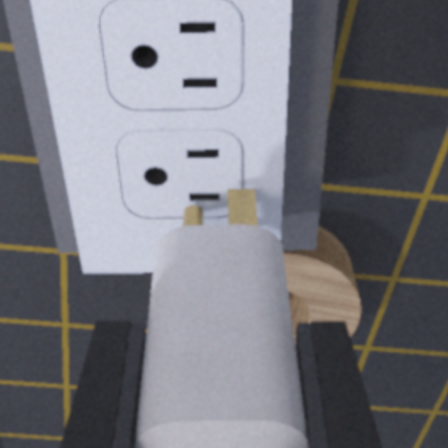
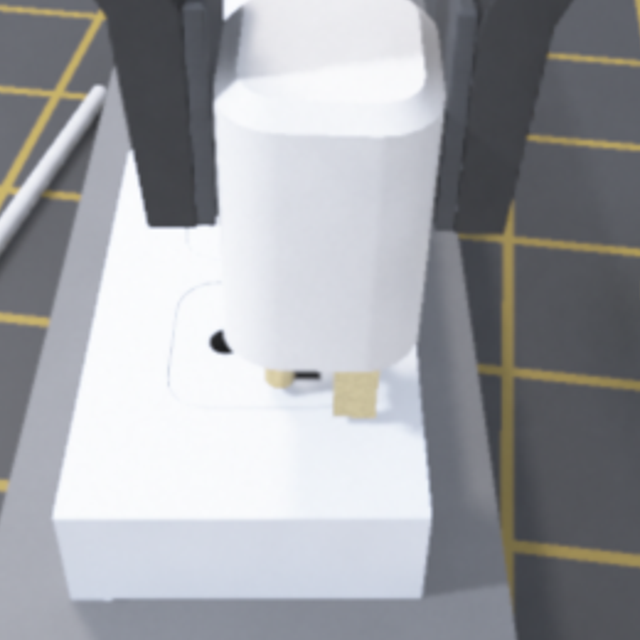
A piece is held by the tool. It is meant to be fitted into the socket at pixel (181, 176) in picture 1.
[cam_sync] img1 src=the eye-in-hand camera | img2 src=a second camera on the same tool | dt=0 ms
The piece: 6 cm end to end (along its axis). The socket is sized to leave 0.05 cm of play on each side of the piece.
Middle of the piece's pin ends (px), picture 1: [218, 210]
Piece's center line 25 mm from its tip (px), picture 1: [219, 298]
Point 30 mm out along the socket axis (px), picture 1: [172, 278]
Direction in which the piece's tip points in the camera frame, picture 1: [-0.01, -0.54, 0.84]
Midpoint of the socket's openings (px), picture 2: [264, 341]
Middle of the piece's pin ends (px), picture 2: [318, 379]
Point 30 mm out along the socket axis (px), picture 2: [261, 193]
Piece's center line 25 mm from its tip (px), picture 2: [323, 259]
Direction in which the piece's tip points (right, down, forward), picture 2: [-0.04, 0.78, 0.63]
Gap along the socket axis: 0.0018 m
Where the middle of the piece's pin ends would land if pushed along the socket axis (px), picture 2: [318, 387]
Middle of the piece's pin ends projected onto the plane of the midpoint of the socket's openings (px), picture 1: [218, 205]
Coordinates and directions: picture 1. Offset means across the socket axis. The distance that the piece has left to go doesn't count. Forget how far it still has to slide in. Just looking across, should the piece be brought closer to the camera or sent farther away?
closer
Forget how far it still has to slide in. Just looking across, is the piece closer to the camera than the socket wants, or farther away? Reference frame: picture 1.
farther away
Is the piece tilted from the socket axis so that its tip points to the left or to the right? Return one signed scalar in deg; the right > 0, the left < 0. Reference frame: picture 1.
-0.7
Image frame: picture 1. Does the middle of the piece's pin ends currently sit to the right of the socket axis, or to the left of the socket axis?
Right
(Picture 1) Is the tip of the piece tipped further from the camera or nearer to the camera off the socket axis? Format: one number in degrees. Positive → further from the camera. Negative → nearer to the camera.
-1.2
